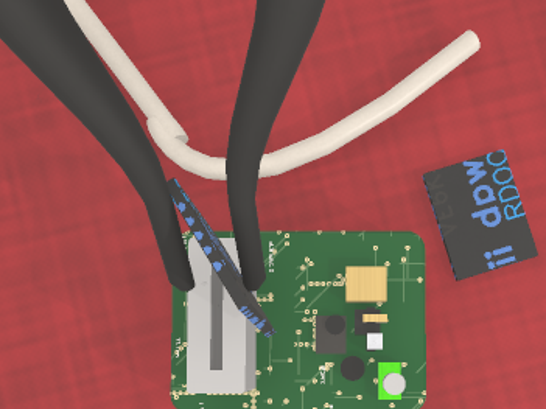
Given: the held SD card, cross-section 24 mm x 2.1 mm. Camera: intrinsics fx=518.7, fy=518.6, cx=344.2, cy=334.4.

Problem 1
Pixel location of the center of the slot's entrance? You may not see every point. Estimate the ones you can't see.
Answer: [216, 314]
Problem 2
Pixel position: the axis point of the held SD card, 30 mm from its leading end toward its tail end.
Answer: [208, 246]
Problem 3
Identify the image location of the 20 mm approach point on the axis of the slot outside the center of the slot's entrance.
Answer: [190, 305]
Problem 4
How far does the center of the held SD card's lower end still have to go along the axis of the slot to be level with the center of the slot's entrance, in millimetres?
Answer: Can't tell exactly from nearly end-on: about 0 to 13 mm. A look from the side would settle it.
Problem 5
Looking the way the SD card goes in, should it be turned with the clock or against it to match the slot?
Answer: With it
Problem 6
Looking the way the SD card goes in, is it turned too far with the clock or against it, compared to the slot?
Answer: Against it
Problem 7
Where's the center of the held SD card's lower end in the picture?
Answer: [243, 288]
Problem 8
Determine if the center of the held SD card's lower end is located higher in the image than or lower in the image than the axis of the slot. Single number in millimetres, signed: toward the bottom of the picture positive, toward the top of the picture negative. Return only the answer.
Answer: -5.4
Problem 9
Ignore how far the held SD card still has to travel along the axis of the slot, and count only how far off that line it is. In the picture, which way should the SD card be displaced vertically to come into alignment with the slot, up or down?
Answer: Down
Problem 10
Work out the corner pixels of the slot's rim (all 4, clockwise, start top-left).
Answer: [211, 260], [223, 260], [222, 370], [210, 370]
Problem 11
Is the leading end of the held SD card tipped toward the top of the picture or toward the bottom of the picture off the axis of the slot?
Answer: Down
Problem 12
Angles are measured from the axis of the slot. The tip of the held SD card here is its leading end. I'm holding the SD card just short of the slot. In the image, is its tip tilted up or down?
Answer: Down
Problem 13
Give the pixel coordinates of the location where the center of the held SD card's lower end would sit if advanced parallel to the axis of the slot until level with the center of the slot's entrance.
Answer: [247, 290]
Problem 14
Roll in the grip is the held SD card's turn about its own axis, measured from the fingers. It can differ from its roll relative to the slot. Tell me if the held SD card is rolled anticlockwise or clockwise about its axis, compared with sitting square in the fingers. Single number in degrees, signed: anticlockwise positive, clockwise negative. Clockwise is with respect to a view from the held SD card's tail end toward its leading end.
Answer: 31.8
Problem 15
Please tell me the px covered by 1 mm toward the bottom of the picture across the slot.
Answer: 4.5
